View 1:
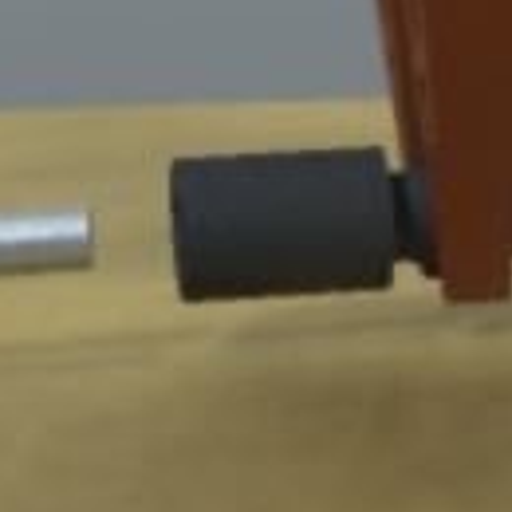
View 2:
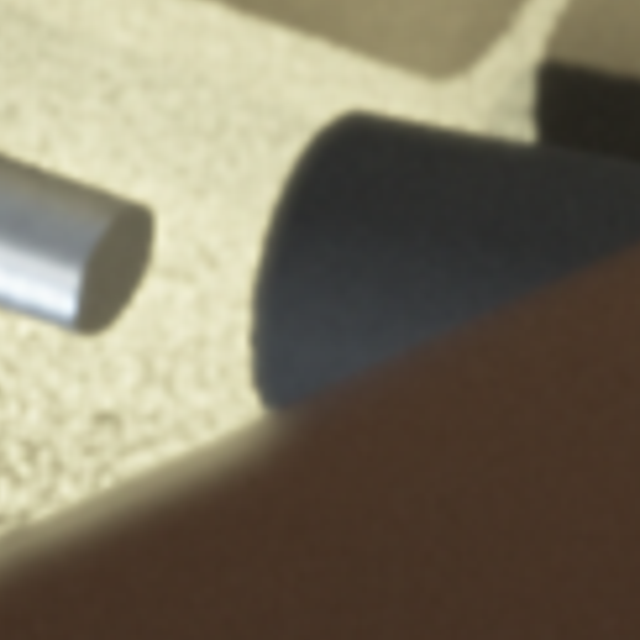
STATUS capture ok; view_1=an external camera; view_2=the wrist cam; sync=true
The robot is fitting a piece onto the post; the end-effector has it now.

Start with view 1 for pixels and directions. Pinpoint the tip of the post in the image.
[91, 238]
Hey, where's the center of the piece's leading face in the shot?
[176, 231]
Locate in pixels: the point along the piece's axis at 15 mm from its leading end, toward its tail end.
[325, 221]
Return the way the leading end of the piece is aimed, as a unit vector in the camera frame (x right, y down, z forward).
[-0.99, 0.08, -0.12]
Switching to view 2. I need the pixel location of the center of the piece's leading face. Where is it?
[322, 269]
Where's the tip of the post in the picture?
[116, 270]
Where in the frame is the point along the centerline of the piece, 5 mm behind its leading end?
[439, 292]
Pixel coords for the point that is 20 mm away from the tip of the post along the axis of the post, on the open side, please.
[566, 427]
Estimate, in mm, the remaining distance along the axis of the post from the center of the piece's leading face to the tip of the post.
8.3 mm
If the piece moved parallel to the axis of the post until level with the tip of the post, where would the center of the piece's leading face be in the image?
[132, 202]
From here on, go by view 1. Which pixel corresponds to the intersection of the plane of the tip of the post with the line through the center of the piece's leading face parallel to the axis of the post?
[94, 237]
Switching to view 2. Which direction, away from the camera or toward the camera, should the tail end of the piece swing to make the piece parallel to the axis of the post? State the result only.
away
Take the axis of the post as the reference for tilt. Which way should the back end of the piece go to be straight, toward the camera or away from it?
Away from the camera, by 3.2°.
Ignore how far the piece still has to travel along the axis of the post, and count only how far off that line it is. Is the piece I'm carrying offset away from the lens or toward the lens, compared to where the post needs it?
It's offset toward the lens.
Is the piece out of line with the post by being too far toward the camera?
Yes
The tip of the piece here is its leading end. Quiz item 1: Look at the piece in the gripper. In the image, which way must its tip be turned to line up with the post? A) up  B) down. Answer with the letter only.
A
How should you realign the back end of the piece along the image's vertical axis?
Tilt it down
